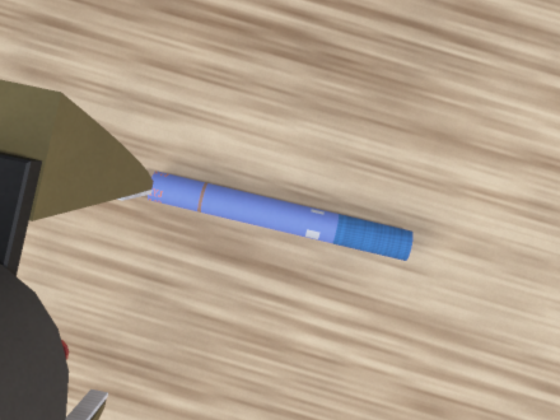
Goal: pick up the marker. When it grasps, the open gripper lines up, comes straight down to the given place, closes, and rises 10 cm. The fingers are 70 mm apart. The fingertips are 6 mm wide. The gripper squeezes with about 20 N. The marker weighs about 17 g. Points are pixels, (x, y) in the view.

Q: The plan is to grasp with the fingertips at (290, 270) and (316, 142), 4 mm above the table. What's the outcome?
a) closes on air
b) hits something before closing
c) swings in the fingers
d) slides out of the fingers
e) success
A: e
